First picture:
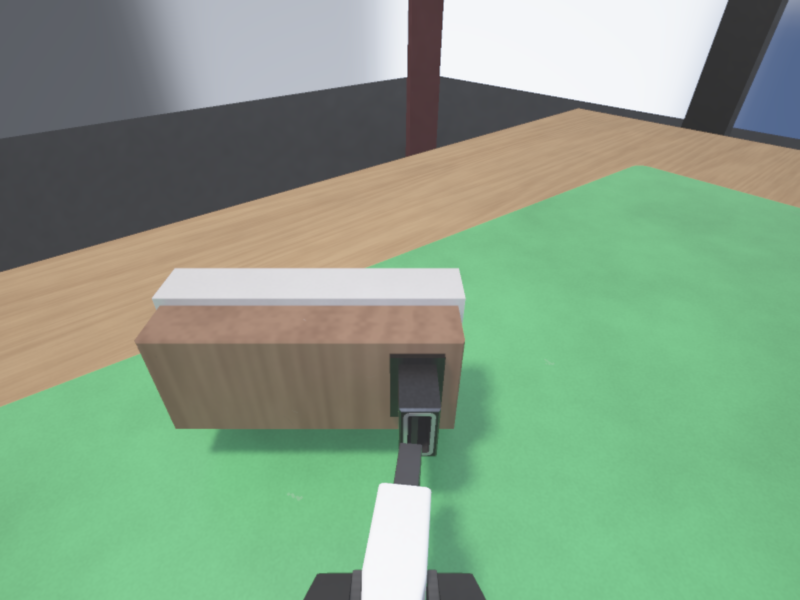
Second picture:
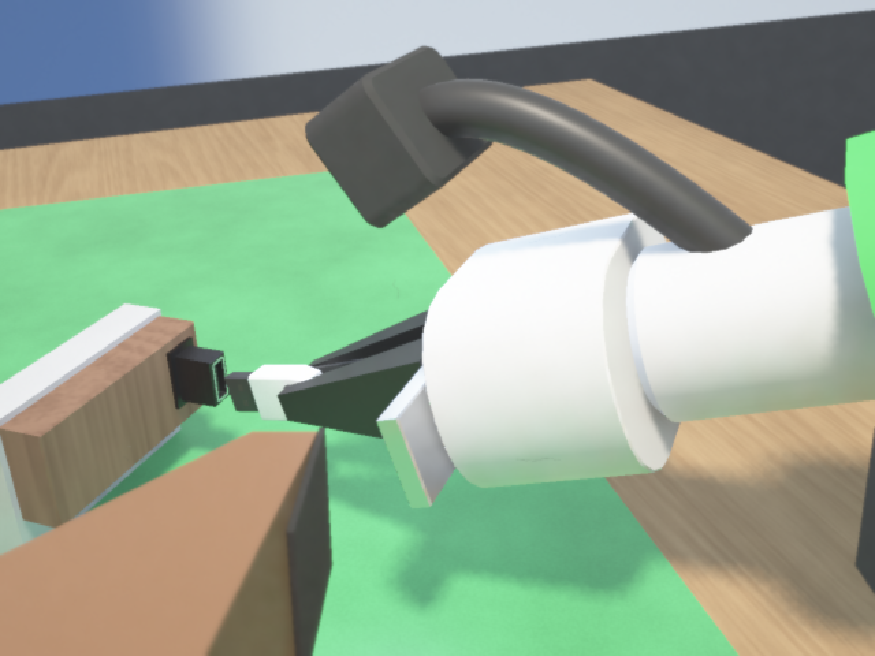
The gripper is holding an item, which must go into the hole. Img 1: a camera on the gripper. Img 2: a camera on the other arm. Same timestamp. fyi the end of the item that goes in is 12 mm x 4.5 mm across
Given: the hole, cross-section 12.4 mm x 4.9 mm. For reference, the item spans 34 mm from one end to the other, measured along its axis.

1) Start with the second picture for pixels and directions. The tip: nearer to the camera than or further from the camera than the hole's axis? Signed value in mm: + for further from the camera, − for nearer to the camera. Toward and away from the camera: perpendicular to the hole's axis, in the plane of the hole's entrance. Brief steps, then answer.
The second picture: tip at [234, 391], hole at [220, 379]
The first picture: tip at [410, 466], hole at [418, 435]
Let g be the gap along the axis, d the offset away from the second picture's camera, and s the offset downward in the second picture
s ≈ 3.1 mm
In the second picture it looks 4.8 mm out along the axis: 0.85 g + 0.52 d = 4.8
In the first picture it looks -2.1 mm across the axis (right is positive): 0.79 d - 0.61 s = -2.1
Solving: g = 5.8 mm, d = -0.3 mm
Answer: -0.3

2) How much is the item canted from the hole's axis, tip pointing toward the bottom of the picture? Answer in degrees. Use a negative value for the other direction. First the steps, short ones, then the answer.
Tip at [234, 391]
10 mm back along its center line: [258, 392]
If it were straight, that would be at [261, 396]
The difference has a component of 3.8 px toward the top of the picture
At about 3.25 px/mm, that's 3.8 / 3.25 = 1.2 mm
Its tail end leans asin(1.2 / 10) = 7° that way, so its tip points toward the bottom of the picture
Answer: 7

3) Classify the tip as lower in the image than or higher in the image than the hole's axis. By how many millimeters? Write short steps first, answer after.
Tip at [234, 391], hole at [220, 379]
Gap along the axis ≈ 5.8 mm
Pushed straight in, it lands at [218, 388]
Its miss has a component of 9.9 px toward the bottom of the picture
Scale that way ≈ 3.18 px/mm
Offset = 9.9 / 3.18 = 3.1 mm
Answer: 3.1 mm lower

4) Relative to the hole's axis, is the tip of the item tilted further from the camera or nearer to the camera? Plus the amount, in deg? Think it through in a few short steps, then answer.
If it were straight, the item would be seen about 59° from end-on
It's seen about 47° from end-on
Its tail end leans 59 - 47 = 12° nearer to the camera, so its tip points further from the camera
Answer: 12 degrees further
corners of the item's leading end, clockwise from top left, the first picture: [399, 441], [422, 443], [420, 489], [398, 487]
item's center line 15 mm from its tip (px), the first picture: [402, 529]
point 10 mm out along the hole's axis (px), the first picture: [421, 477]
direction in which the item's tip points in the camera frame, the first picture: [0.12, -0.40, 0.91]
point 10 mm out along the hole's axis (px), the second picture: [247, 384]
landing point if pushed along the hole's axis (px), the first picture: [409, 442]

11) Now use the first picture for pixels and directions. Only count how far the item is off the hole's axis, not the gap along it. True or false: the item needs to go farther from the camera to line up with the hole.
False
